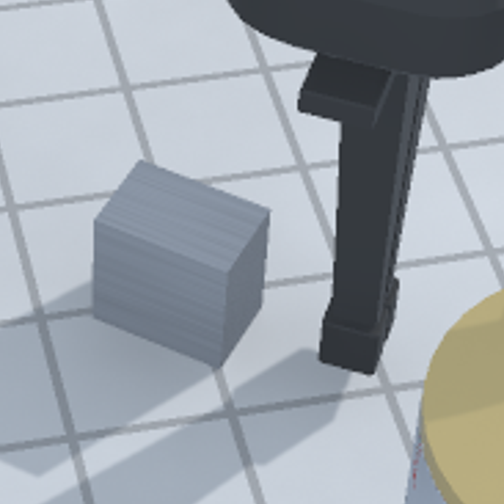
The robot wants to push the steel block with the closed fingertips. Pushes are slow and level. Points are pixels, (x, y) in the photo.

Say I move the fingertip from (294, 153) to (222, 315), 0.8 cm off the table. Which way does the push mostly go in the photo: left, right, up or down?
down

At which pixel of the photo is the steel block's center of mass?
(179, 264)

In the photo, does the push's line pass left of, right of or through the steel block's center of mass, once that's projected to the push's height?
Right of it

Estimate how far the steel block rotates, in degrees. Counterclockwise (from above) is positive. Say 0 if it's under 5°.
-56
